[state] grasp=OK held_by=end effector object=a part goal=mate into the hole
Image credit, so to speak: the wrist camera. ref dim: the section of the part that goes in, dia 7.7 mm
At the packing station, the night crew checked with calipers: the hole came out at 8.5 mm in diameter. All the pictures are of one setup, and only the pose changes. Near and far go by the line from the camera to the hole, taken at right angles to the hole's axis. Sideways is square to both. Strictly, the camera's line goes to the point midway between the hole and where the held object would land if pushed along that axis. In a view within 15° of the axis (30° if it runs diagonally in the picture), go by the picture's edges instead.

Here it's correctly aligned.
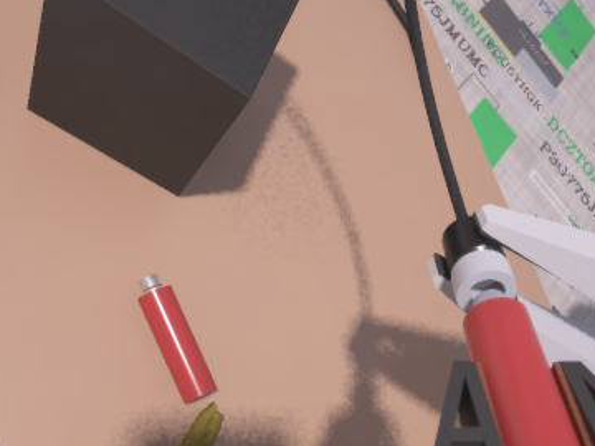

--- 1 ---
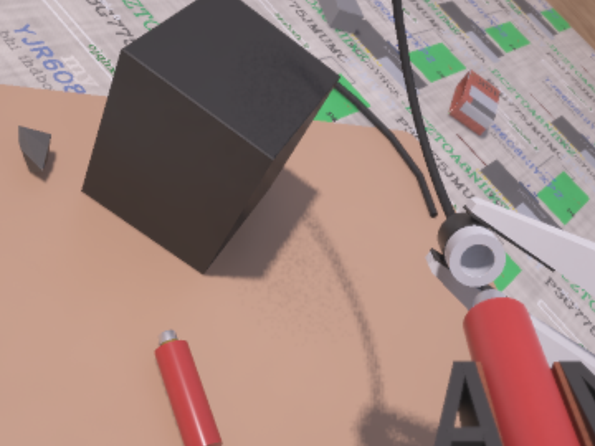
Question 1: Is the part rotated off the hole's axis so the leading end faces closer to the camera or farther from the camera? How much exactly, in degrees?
18 degrees closer
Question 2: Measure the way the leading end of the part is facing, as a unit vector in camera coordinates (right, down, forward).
[0.00, -0.67, 0.74]

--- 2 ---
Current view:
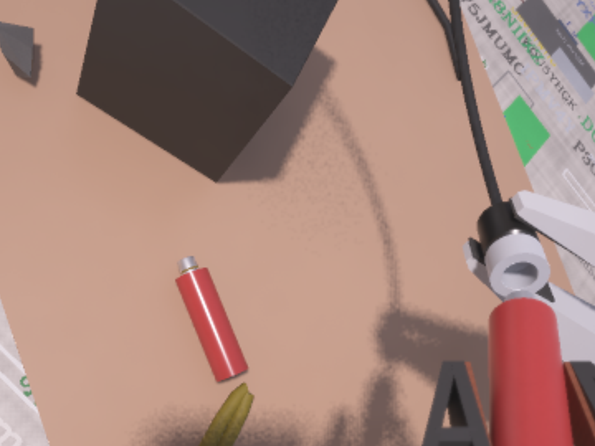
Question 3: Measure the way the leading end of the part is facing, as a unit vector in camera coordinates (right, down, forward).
[0.20, -0.66, 0.72]

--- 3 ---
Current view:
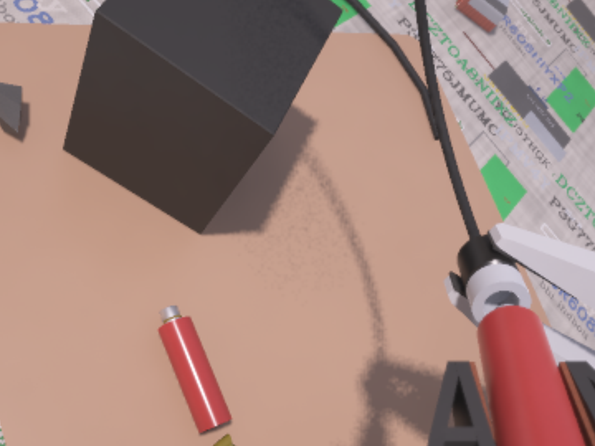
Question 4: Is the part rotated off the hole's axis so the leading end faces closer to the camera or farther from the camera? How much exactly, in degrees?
8 degrees farther
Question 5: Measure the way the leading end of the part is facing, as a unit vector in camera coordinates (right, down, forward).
[0.14, -0.50, 0.85]

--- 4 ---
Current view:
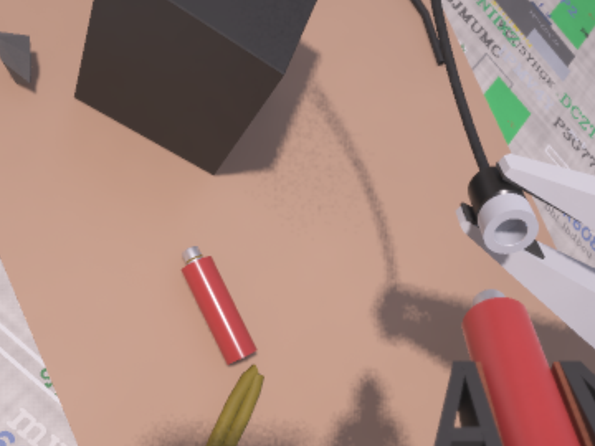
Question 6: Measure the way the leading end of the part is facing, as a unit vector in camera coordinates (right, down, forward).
[-0.01, -0.67, 0.74]

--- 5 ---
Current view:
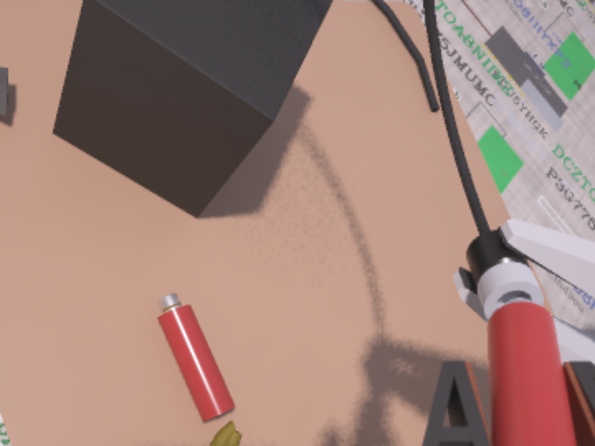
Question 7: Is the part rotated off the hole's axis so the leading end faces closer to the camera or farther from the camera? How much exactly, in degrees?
9 degrees farther
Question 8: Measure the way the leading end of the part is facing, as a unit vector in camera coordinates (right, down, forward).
[0.21, -0.58, 0.79]
